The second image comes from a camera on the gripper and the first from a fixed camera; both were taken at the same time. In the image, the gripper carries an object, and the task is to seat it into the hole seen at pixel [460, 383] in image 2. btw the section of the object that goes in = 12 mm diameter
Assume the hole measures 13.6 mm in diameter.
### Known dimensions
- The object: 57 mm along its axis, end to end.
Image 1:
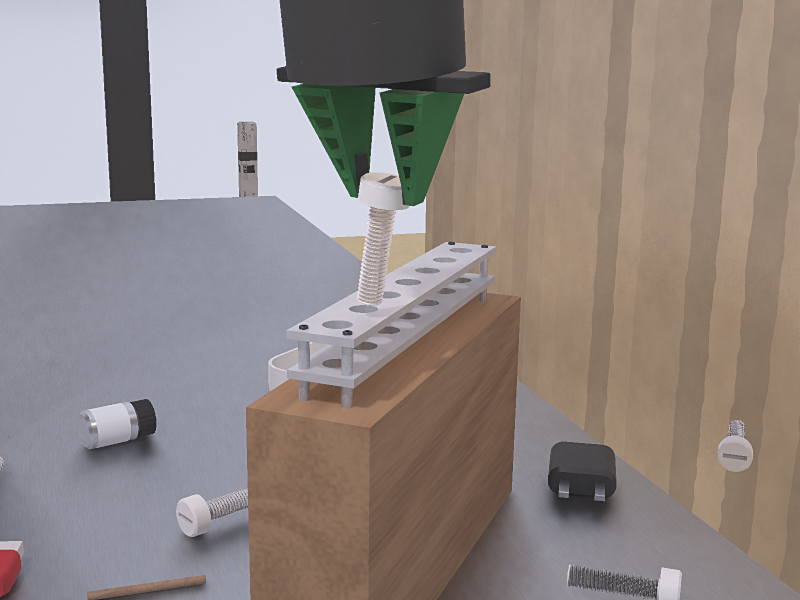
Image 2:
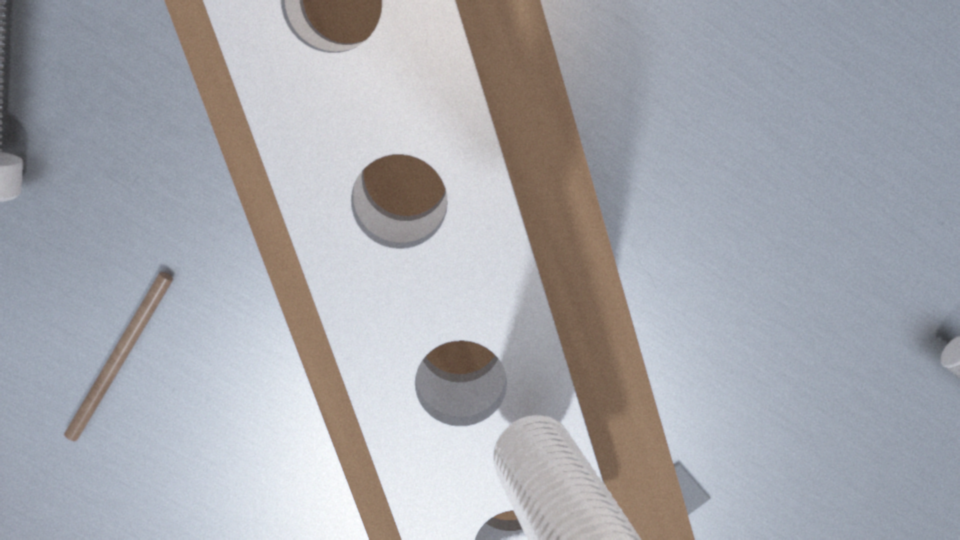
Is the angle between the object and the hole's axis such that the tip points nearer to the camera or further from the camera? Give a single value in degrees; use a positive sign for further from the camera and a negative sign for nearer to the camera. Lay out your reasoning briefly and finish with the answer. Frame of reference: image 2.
Tip at (532, 452)
20 mm back along its center line: (571, 520)
If it were straight, that would be at (543, 520)
The difference has a component of 3.1 px further from the camera
At about 7.25 px/mm, that's 3.1 / 7.25 = 0.4 mm
Its tail end leans asin(0.4 / 20) = 1° that way, so its tip points nearer to the camera
=> -1
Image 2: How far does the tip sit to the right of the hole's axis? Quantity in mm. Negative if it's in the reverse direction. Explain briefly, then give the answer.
Tip at (532, 452), hole at (460, 383)
Gap along the axis ≈ 7.3 mm
Pushed straight in, it lands at (528, 431)
Its miss has a component of 63.2 px to the right
Scale that way ≈ 6.77 px/mm
Offset = 63.2 / 6.77 = 9.3 mm
=> 9.3
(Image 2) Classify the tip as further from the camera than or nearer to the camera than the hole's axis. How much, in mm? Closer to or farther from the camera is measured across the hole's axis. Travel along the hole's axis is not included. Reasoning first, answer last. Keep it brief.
Image 2: tip at (532, 452), hole at (460, 383)
Image 1: tip at (369, 300), hole at (363, 308)
Let g be the gap along the axis, d the offset away from image 2's camera, and s the offset to the right in image 2
s ≈ 9.3 mm
In image 2 it looks 9.8 mm out along the axis: 0.36 g + 0.93 d - 0.08 s = 9.8
In image 1 it looks 3.7 mm out along the axis: 0.96 g - 0.22 d - 0.16 s = 3.7
Solving: g = 7.4 mm, d = 8.5 mm
=> further, 8.5 mm
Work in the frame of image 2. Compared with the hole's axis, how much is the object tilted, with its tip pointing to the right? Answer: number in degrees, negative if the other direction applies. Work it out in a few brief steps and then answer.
Tip at (532, 452)
20 mm back along its center line: (571, 520)
If it were straight, that would be at (543, 520)
The difference has a component of 27.8 px to the right
At about 8.04 px/mm, that's 27.8 / 8.04 = 3.5 mm
Its tail end leans asin(3.5 / 20) = 10° that way, so its tip points to the left
=> -10
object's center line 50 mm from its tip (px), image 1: (385, 194)
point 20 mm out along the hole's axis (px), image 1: (363, 266)
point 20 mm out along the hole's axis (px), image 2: (461, 440)
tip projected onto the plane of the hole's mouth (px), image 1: (369, 316)
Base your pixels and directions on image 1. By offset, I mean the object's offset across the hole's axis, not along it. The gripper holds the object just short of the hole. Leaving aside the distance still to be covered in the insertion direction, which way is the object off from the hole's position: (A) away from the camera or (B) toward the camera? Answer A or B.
B
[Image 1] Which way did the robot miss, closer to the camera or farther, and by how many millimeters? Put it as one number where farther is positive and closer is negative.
-12.3 mm
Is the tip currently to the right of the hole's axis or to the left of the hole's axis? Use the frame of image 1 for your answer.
right
